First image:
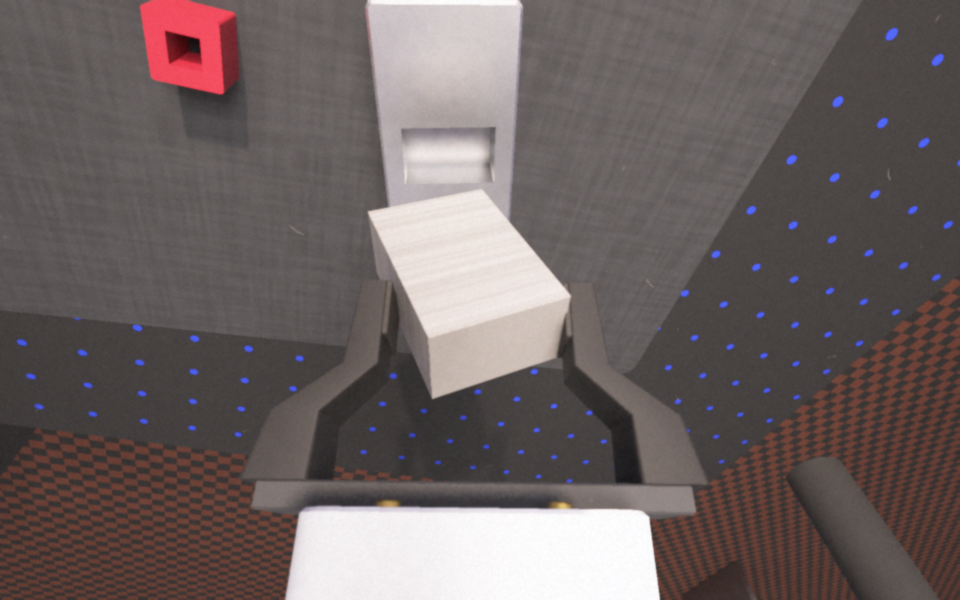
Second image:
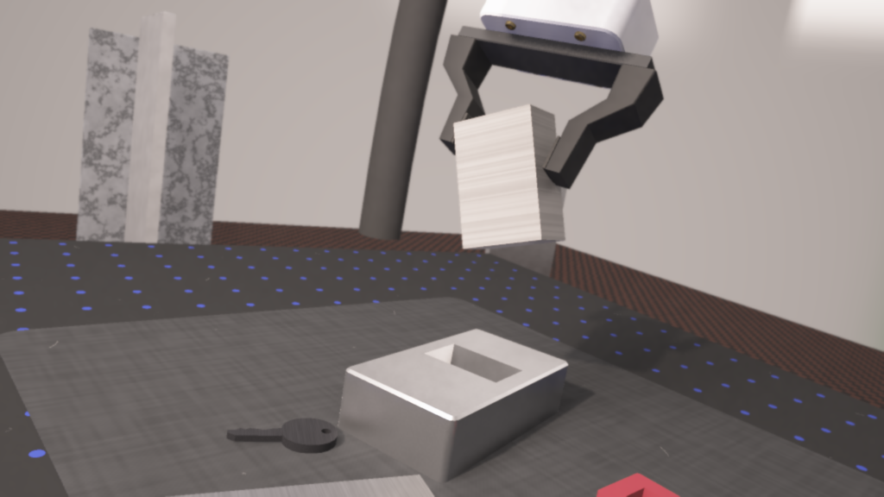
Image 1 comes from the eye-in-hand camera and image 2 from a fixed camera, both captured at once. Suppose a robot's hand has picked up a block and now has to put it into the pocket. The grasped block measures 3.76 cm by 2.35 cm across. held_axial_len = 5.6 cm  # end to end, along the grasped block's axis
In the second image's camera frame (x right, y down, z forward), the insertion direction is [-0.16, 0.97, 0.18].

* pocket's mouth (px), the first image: (449, 156)
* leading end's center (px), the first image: (428, 230)
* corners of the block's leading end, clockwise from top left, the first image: (367, 211), (481, 189), (479, 247), (376, 271)
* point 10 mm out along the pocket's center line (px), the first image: (450, 166)
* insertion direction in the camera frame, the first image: [-0.08, -0.63, 0.77]
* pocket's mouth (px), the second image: (473, 361)
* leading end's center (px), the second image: (514, 244)
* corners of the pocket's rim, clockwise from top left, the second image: (424, 353), (453, 343), (522, 370), (495, 382)
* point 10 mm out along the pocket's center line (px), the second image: (477, 341)
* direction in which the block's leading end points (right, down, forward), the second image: [0.07, 1.00, -0.06]
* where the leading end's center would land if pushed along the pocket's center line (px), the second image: (491, 367)
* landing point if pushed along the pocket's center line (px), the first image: (428, 160)
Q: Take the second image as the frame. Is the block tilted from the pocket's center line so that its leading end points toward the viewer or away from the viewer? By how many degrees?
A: toward, 12.6°
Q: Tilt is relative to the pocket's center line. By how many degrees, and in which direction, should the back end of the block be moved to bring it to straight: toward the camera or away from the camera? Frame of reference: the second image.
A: 12.6°, toward the camera
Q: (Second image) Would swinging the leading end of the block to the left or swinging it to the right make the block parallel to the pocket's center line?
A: left
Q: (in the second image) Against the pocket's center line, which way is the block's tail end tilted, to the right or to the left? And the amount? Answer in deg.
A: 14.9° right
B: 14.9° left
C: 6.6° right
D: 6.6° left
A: B
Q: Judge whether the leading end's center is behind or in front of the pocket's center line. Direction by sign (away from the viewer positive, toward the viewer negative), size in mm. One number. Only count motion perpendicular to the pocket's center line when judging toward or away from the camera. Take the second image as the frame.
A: -3
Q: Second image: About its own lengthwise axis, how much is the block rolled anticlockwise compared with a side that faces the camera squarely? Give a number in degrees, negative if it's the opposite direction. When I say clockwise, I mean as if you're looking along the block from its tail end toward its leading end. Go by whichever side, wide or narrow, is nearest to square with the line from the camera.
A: -28.1
